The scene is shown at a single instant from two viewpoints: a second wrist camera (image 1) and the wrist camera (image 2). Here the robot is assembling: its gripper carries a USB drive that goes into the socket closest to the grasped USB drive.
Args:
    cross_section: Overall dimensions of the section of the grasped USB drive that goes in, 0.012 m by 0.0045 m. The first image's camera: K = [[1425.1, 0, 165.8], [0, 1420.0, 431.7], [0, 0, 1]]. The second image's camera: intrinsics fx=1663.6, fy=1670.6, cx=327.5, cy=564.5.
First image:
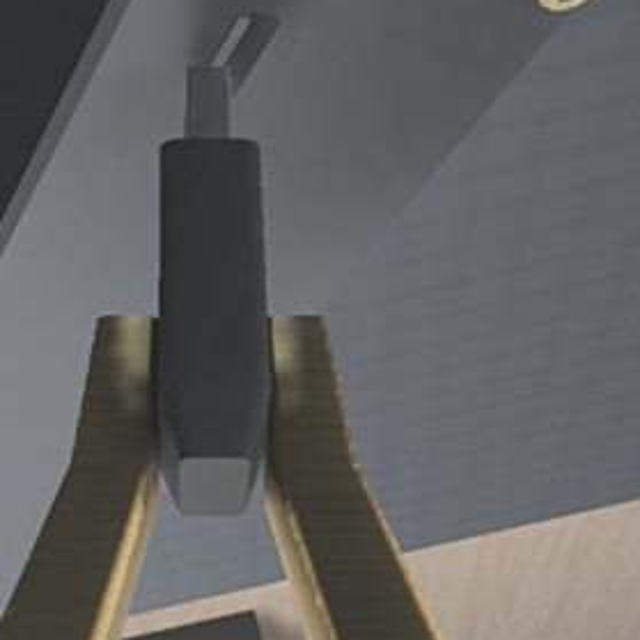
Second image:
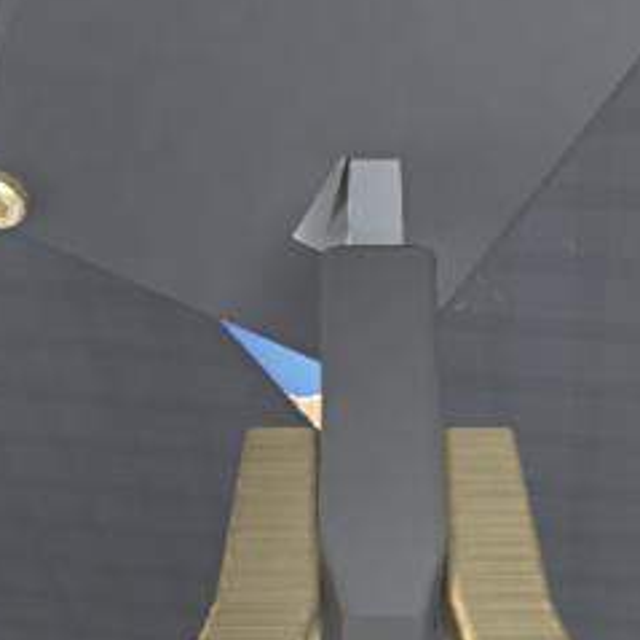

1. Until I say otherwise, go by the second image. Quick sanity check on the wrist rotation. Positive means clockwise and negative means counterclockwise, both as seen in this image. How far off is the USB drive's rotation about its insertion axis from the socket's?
-23°
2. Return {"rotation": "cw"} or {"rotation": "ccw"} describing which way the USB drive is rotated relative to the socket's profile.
{"rotation": "ccw"}
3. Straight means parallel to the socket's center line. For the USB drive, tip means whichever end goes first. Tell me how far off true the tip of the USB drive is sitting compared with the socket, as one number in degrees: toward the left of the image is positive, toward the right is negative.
12°
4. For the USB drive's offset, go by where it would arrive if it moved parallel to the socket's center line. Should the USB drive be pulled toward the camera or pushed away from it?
pushed
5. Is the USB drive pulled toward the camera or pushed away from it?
pulled
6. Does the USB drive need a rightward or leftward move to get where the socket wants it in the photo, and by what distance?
Leftward, 2.8 mm
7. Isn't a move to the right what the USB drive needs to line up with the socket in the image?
No
